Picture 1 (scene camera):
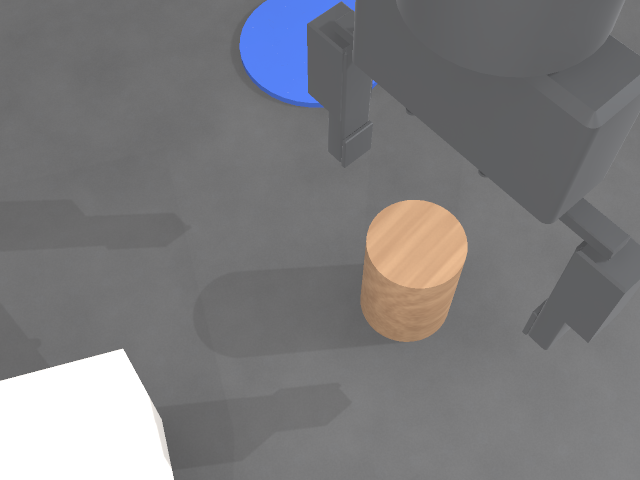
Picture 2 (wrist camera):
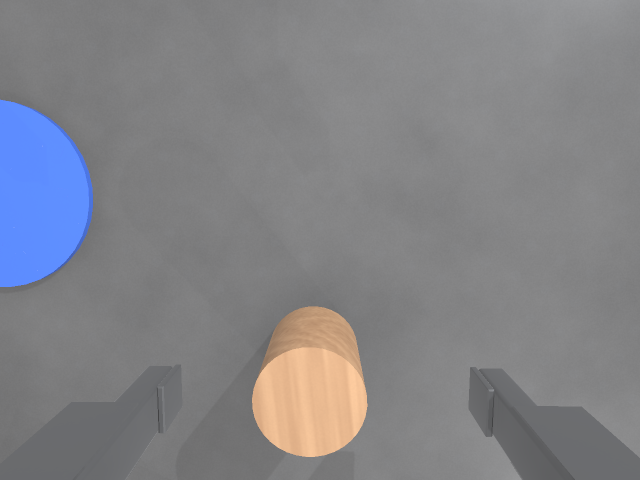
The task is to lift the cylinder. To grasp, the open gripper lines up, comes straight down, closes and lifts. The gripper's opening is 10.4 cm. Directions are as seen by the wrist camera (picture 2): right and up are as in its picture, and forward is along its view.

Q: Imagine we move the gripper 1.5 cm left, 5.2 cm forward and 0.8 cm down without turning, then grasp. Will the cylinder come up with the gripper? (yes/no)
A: yes
